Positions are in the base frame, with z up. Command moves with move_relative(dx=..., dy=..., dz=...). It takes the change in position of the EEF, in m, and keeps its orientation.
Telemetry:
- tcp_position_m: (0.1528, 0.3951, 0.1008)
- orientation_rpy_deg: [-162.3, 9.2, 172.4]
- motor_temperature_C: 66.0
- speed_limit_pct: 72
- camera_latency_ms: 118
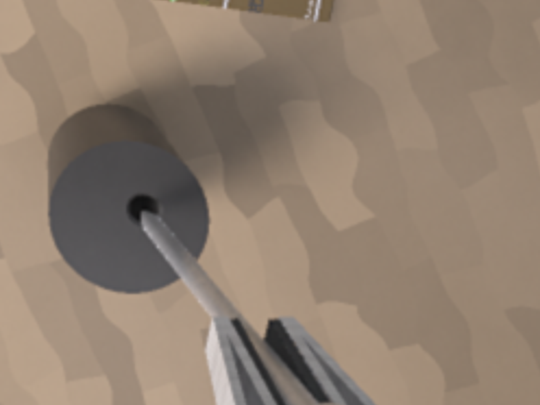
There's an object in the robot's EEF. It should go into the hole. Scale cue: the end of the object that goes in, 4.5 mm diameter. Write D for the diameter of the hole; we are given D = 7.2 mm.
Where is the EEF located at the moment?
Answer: (0.1528, 0.3951, 0.1008)

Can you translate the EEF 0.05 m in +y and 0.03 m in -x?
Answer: move_relative(dx=-0.0300, dy=0.0500, dz=0.0000)
